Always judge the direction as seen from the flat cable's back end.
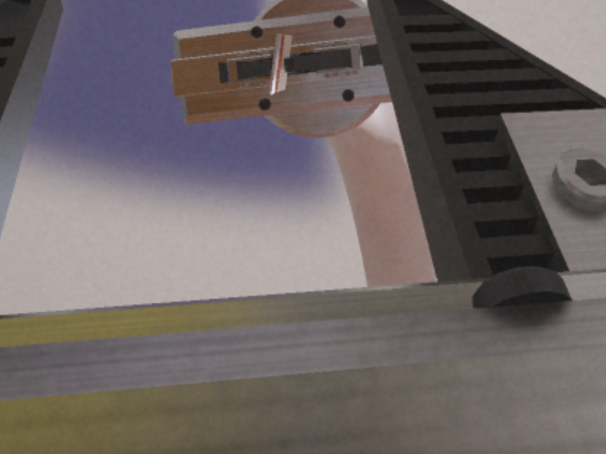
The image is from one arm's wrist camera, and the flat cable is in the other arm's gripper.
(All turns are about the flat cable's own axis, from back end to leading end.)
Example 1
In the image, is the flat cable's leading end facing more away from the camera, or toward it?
toward
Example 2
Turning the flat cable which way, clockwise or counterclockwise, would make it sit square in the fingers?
clockwise
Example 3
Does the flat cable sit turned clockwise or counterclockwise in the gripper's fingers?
counterclockwise
